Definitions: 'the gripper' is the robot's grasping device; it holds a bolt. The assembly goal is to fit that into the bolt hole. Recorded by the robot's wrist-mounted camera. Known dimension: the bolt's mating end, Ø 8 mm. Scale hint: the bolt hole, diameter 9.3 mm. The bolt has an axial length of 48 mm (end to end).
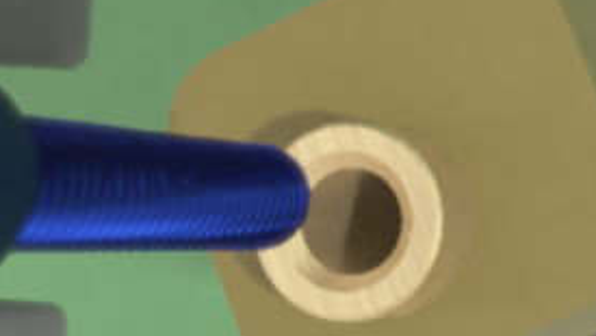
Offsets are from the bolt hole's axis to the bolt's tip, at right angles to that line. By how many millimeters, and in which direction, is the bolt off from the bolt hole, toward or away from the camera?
3 mm toward the camera
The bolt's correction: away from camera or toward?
Away from the camera.
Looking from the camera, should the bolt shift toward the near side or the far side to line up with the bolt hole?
Far side
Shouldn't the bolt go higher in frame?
No
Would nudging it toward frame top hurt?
Yes
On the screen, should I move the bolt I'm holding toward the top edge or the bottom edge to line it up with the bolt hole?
bottom
